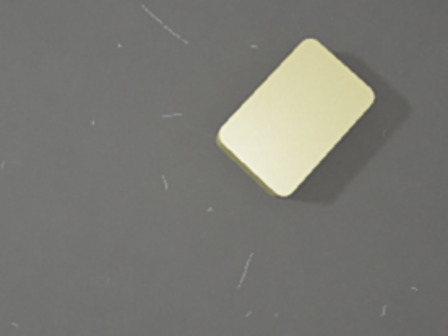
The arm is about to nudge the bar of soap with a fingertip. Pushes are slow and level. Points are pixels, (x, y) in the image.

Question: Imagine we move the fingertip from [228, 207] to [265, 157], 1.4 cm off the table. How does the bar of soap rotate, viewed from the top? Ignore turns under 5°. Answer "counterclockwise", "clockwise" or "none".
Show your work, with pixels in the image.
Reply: In the image, it goes mostly up.
The center of mass is at [293, 118].
The push's line passes through the center of mass.
Pushing up, through the center of mass, slides it with almost no turn.
Answer: none
